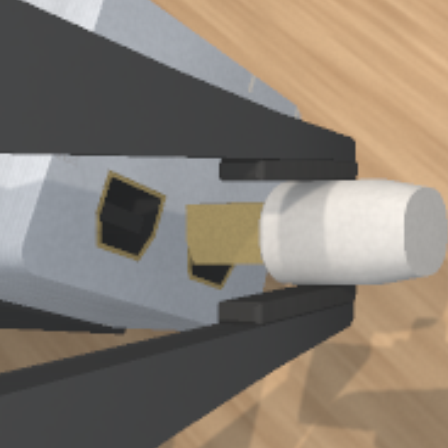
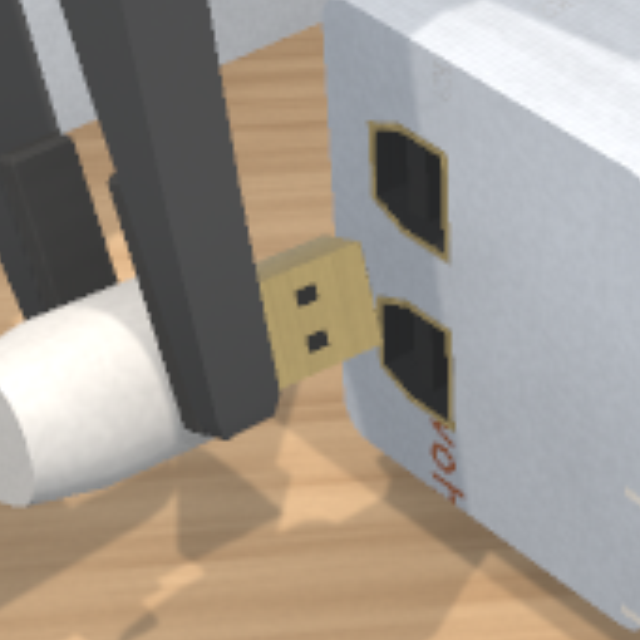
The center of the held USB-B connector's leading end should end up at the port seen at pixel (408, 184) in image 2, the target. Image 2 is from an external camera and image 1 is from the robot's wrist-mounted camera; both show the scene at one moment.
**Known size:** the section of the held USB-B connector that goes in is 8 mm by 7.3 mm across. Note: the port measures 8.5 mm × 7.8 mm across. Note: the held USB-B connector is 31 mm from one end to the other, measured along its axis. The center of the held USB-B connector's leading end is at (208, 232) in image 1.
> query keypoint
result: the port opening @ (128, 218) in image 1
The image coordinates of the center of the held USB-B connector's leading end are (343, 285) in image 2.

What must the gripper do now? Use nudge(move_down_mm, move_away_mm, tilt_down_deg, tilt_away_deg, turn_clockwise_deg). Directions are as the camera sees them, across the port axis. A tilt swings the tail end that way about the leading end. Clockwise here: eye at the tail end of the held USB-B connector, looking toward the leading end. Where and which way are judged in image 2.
nudge(-4.7, -3.8, 2, 3, 20)
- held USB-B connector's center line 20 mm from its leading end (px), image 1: (348, 231)
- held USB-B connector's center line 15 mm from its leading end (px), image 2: (177, 356)
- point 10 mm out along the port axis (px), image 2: (301, 234)
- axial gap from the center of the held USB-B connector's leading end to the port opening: 6.6 mm
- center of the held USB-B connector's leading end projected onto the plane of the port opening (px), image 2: (412, 252)
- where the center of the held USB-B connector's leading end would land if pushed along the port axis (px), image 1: (163, 231)
